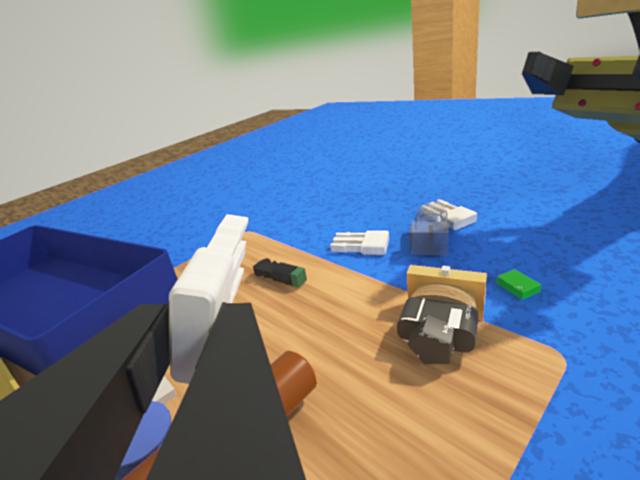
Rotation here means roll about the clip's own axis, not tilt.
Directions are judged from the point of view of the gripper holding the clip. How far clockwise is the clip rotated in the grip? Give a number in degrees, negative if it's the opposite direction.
11
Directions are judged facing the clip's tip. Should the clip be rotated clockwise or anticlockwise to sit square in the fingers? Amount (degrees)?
11° clockwise
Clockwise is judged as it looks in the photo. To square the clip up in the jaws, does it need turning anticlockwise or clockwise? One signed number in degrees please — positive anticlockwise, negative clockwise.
11
